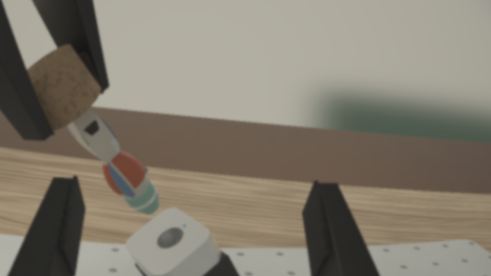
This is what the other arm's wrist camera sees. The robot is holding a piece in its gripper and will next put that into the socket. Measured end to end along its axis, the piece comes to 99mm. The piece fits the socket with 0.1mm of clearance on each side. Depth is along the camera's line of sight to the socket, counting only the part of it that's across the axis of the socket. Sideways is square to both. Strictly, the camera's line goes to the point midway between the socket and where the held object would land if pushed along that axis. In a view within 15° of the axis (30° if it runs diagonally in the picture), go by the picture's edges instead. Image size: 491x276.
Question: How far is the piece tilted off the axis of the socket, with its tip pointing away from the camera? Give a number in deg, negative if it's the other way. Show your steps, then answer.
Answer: If it were straight, the piece would be seen about 56° from end-on
It's seen about 56° from end-on
Its tail end leans 56 - 56 = 0°
So: 0
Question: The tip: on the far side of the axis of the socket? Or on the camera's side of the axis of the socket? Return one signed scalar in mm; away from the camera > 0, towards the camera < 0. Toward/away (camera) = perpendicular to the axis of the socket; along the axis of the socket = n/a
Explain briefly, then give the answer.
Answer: Tip at [151, 208], socket at [170, 237]
Gap along the axis ≈ 28.9 mm
Pushed straight in, it lands at [173, 242]
Its miss has a component of 6.1 px towards the camera
Scale that way ≈ 1.05 px/mm
Offset = 6.1 / 1.05 = 5.8 mm
So: -5.8
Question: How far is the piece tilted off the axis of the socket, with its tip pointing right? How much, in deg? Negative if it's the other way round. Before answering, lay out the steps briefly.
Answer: Tip at [151, 208]
50 mm back along its center line: [99, 143]
If it were straight, that would be at [109, 136]
The difference has a component of 11.7 px left
At about 1.99 px/mm, that's 11.7 / 1.99 = 5.9 mm
Its tail end leans asin(5.9 / 50) = 7° that way, so its tip points right
So: 7
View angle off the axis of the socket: 52 deg
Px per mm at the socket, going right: 1.7
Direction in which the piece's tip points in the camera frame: [0.49, 0.76, 0.43]
